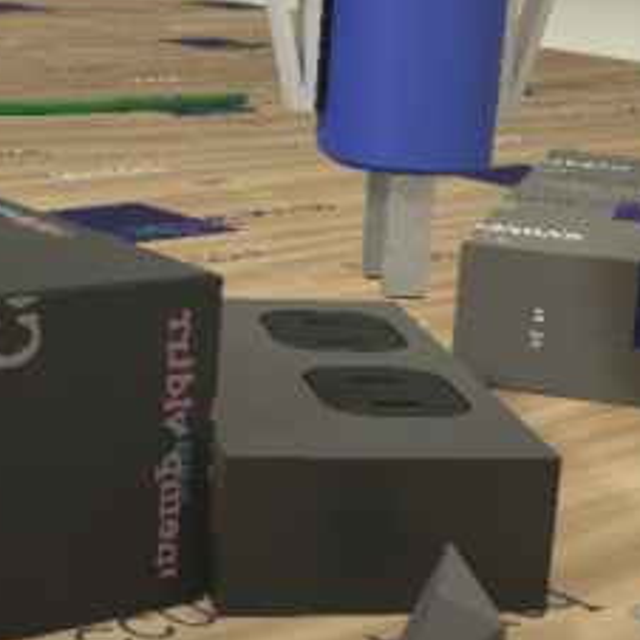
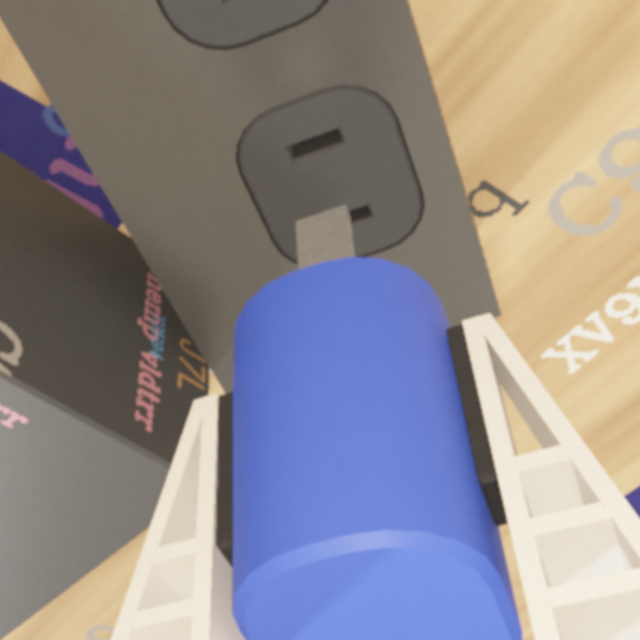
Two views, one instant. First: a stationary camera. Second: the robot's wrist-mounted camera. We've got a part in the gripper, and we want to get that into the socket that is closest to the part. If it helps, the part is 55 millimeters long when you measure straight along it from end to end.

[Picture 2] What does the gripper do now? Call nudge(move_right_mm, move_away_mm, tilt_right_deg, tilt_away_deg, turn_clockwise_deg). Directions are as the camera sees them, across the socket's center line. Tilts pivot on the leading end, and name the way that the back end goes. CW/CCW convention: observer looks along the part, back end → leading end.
nudge(0.2, -0.2, 0, 0, 0)
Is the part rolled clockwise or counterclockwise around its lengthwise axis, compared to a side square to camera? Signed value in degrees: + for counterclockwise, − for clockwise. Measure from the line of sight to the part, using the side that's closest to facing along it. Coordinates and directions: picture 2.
13.3
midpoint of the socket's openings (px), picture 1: [385, 390]
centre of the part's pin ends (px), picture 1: [392, 287]
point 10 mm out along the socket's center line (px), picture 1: [390, 324]
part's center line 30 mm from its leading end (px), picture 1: [407, 79]
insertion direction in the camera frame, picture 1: [-0.07, 0.97, 0.25]
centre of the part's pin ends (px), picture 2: [339, 255]
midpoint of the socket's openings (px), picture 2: [332, 183]
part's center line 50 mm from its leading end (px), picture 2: [377, 596]
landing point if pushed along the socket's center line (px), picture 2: [330, 184]
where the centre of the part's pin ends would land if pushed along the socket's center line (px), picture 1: [383, 391]
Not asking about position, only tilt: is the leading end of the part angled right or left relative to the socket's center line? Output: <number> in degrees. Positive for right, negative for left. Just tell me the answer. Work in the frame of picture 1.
0.3
